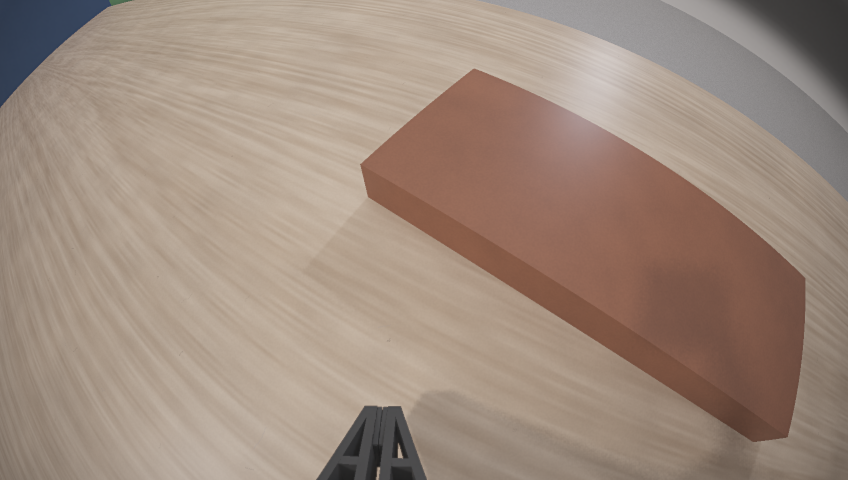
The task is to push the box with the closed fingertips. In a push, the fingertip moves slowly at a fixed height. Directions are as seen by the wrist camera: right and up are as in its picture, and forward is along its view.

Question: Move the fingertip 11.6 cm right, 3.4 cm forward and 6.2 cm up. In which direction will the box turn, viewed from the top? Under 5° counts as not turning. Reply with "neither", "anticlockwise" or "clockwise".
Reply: neither

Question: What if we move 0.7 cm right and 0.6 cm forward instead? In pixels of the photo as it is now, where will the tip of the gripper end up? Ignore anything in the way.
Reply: [410, 409]

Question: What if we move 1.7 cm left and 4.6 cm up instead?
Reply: [321, 263]
